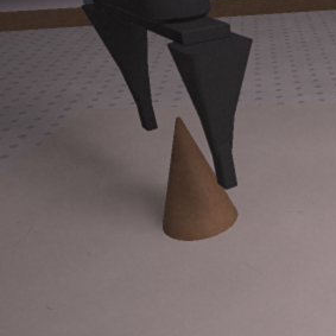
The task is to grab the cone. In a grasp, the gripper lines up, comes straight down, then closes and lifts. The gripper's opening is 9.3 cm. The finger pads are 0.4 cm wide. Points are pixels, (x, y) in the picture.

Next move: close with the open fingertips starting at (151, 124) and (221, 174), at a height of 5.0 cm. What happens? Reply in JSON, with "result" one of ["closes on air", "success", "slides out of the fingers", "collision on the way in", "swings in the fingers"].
{"result": "success"}
